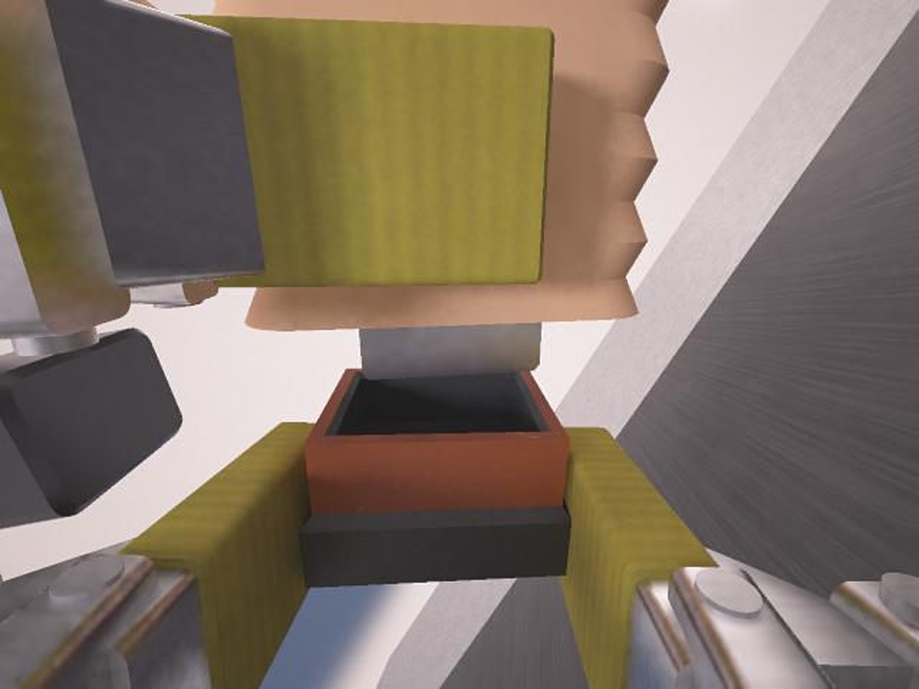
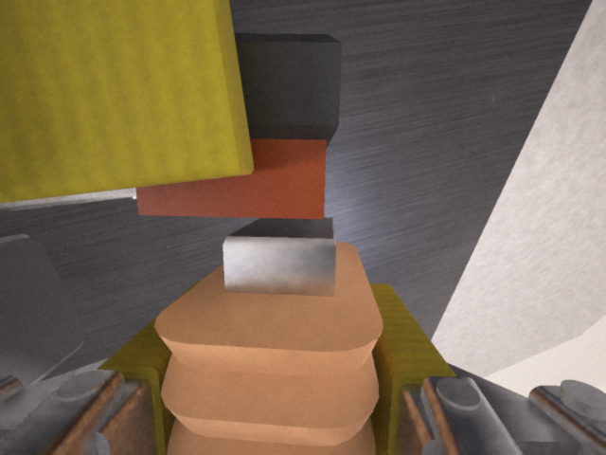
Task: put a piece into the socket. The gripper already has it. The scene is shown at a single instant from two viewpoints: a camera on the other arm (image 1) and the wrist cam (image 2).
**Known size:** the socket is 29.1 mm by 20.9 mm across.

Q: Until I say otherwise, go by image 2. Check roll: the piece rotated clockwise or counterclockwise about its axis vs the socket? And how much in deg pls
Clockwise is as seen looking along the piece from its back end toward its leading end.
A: 3.7 degrees counterclockwise

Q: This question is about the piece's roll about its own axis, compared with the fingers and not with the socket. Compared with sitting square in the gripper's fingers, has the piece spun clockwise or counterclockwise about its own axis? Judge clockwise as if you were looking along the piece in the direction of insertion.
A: counterclockwise

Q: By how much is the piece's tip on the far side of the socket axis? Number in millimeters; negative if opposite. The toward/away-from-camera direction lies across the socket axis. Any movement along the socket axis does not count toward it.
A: 0.5

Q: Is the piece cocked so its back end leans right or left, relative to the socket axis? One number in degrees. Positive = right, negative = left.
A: 0.5

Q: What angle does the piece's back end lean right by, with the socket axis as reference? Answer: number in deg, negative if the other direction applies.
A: 0.5

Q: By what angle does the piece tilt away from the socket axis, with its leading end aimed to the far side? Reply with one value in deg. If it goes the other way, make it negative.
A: 1.3

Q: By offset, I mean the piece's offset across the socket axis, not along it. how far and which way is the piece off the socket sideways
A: 7.3 mm right
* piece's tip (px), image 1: (447, 356)
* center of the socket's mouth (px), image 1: (439, 397)
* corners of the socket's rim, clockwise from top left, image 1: (359, 373), (515, 372), (542, 428), (333, 432)
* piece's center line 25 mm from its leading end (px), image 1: (445, 207)
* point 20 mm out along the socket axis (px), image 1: (439, 275)
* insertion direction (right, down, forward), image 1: [-0.02, 0.95, 0.31]
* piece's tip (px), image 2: (290, 224)
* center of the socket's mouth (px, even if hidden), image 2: (255, 203)
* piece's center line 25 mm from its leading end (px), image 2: (290, 330)
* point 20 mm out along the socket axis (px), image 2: (257, 293)
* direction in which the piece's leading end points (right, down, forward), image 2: [0.01, -0.99, -0.17]
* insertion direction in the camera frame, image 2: [0.02, -0.98, -0.19]
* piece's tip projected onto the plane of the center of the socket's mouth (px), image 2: (290, 203)
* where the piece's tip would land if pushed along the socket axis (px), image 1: (447, 380)

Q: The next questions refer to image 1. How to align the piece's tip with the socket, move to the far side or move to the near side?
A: near side

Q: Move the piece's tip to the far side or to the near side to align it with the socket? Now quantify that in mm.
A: 7.2 mm to the near side
